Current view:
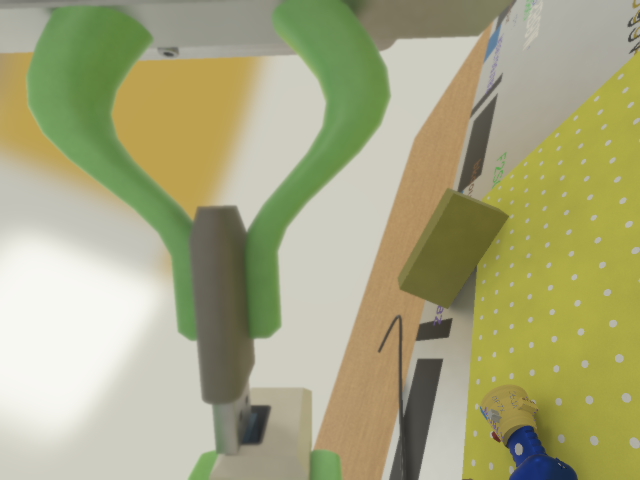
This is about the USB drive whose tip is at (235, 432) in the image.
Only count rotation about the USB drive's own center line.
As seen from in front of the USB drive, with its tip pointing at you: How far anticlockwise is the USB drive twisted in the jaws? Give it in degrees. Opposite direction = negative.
0
